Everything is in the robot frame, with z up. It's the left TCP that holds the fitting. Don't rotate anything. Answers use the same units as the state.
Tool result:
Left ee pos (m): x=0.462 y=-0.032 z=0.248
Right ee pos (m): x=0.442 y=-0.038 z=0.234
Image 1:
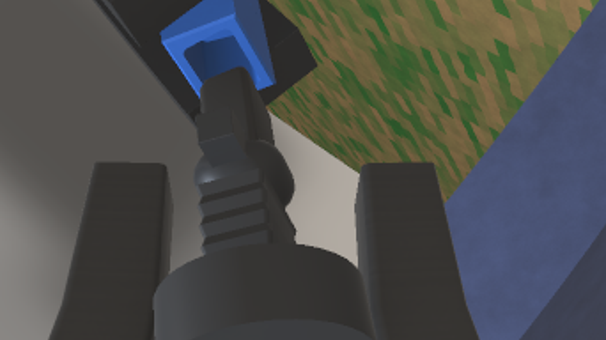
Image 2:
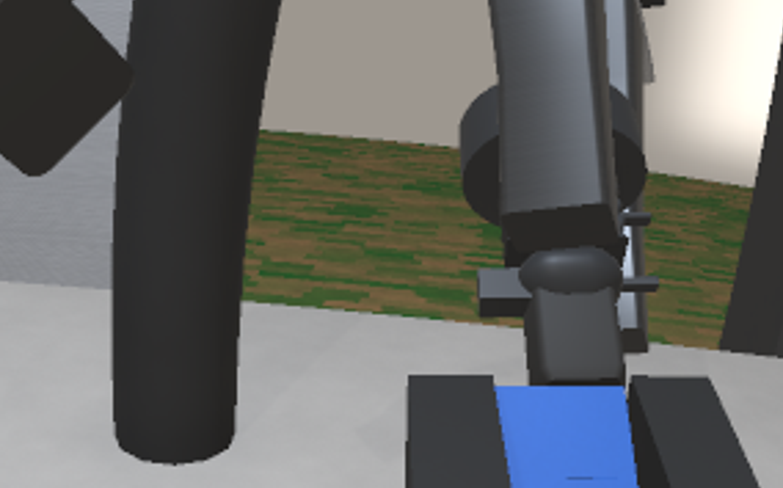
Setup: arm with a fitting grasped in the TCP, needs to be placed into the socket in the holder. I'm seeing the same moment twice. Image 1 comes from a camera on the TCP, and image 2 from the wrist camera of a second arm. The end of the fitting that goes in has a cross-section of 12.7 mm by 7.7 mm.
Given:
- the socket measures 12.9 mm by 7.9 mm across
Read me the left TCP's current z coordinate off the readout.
0.248
